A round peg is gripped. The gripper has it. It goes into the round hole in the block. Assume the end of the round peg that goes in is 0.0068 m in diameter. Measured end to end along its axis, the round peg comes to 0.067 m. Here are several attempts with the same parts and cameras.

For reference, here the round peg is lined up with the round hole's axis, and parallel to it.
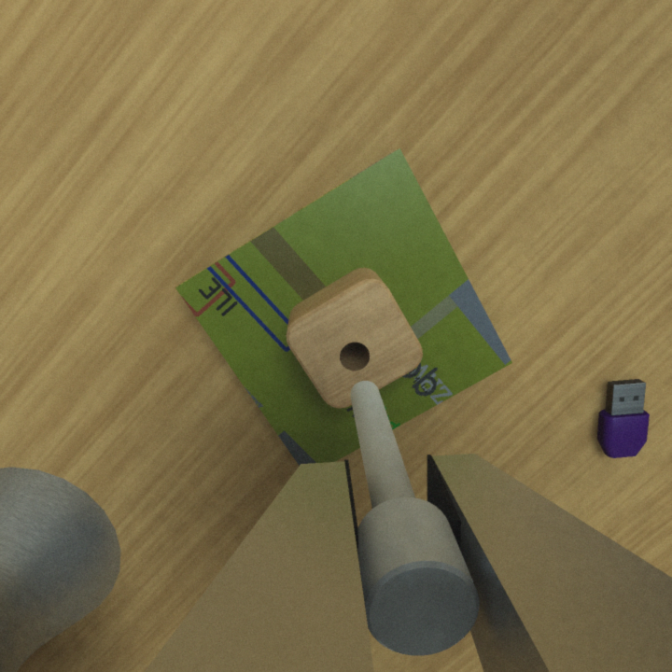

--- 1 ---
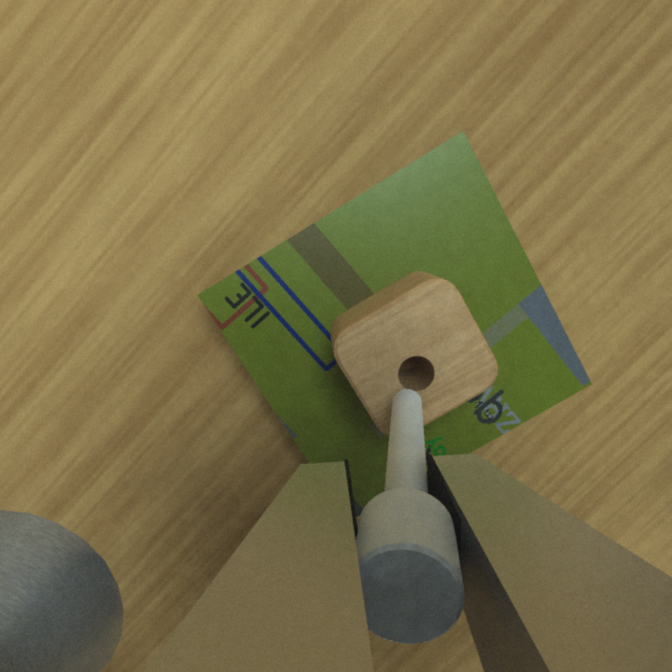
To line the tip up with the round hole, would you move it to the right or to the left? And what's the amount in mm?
right, 2.4 mm
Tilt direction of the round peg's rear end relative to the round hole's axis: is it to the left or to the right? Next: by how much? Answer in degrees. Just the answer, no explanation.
left, 10 degrees

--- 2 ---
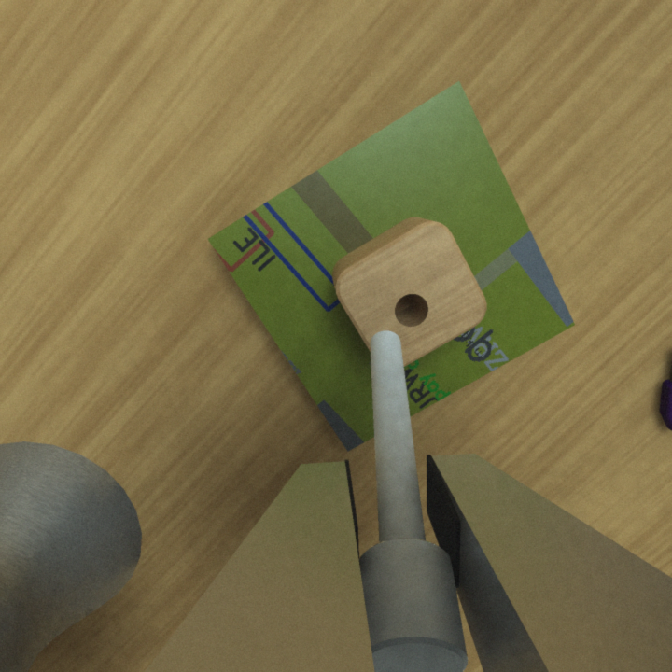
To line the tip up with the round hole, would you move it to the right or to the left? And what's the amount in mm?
right, 9.4 mm
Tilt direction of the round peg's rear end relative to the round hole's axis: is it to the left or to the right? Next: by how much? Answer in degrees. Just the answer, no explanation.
left, 4 degrees

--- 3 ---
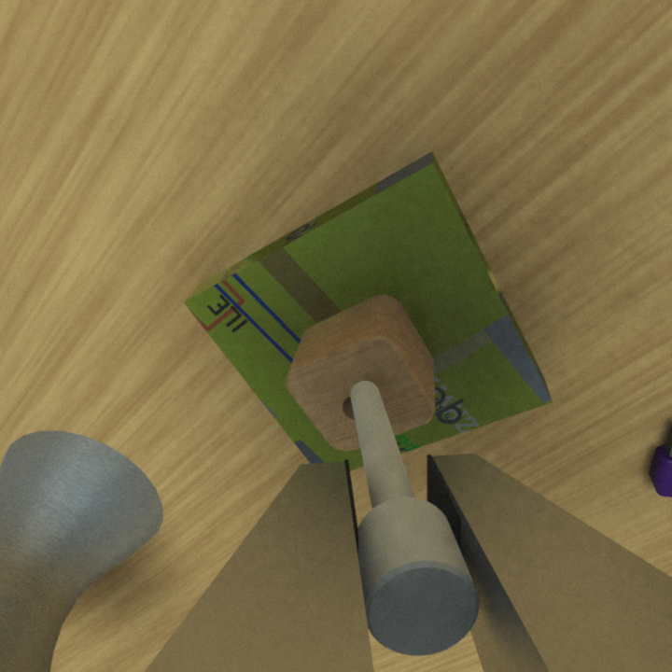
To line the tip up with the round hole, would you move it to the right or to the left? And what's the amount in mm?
left, 0.9 mm
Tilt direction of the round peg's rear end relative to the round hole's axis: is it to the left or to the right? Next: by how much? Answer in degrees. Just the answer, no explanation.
right, 9 degrees
